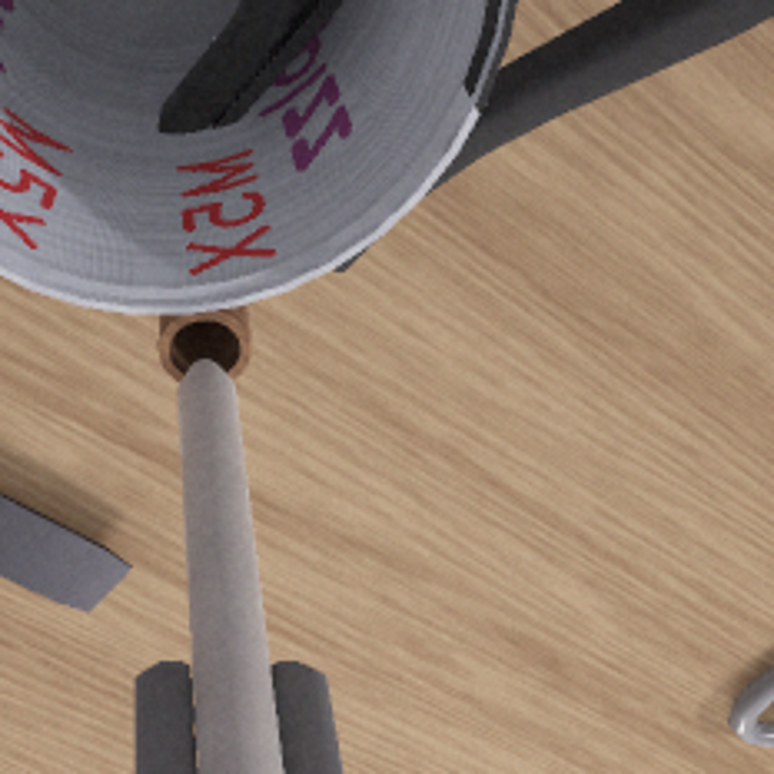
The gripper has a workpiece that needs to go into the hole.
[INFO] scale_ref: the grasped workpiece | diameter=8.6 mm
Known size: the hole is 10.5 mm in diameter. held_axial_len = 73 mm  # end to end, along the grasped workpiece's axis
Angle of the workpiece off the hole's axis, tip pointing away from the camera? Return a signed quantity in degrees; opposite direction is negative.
-2
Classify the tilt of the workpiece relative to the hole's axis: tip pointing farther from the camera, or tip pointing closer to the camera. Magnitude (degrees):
2° closer
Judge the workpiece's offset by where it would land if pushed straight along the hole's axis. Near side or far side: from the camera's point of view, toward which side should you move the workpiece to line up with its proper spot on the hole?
Near side
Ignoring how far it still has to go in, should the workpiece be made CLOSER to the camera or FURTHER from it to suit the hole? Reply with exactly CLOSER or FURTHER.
CLOSER
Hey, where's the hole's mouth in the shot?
[204, 350]
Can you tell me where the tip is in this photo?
[204, 371]
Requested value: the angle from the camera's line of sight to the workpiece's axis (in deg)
36
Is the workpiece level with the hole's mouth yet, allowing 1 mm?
Yes
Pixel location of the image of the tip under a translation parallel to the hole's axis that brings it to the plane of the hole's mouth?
[204, 370]
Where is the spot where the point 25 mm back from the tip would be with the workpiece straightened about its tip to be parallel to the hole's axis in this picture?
[208, 478]
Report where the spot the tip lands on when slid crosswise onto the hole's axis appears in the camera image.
[205, 351]
